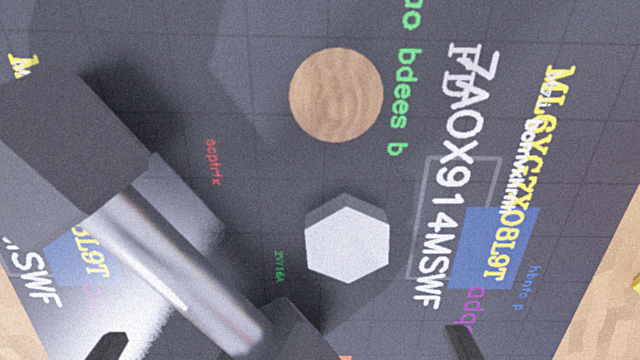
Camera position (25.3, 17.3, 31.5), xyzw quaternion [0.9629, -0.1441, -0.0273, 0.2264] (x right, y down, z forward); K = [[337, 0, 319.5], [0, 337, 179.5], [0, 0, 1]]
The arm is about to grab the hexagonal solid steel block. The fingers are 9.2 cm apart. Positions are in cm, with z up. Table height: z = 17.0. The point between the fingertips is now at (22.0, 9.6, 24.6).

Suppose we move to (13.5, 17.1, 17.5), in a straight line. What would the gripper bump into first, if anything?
The dumbbell

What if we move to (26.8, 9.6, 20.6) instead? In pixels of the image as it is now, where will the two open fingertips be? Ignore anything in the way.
(291, 218) and (530, 214)

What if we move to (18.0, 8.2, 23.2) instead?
(69, 348) and (323, 343)

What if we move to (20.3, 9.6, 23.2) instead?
(103, 310) and (377, 305)

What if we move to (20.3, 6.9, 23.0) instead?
(145, 353) and (391, 348)

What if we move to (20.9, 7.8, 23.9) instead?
(136, 356) and (407, 351)
